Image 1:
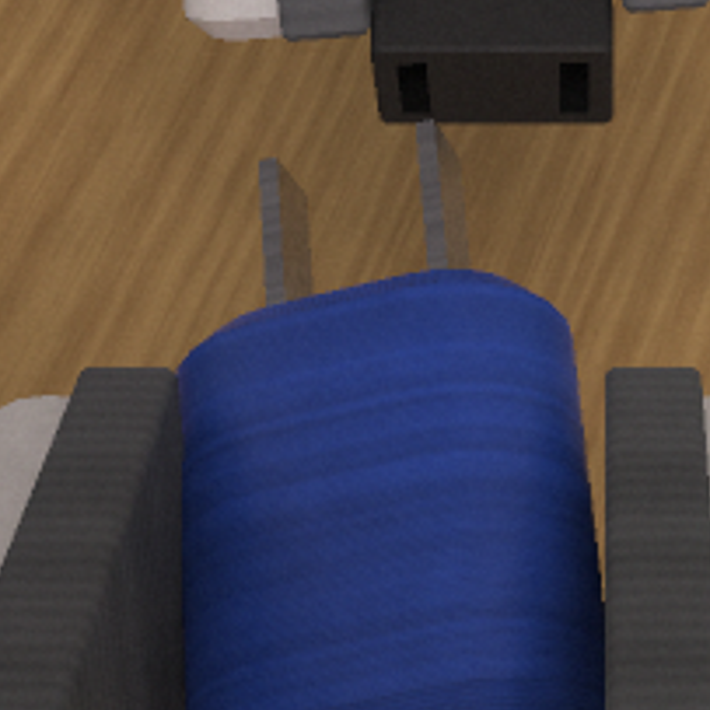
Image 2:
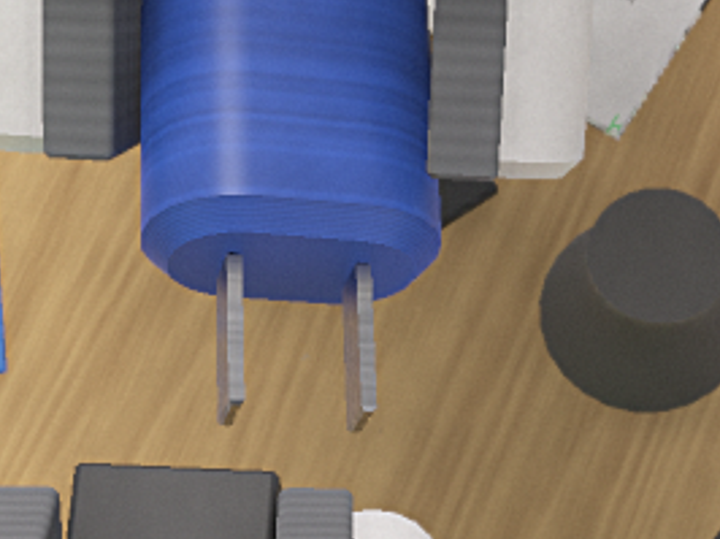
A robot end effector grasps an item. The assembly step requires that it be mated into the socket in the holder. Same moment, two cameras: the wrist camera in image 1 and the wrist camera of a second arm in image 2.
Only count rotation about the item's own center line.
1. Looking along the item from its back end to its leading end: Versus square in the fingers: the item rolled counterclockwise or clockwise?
Counterclockwise
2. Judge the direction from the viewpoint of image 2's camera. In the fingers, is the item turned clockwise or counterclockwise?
Clockwise
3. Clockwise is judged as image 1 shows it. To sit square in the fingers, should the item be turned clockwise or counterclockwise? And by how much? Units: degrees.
Clockwise, 16 degrees
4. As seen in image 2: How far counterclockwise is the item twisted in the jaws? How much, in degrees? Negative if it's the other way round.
-16
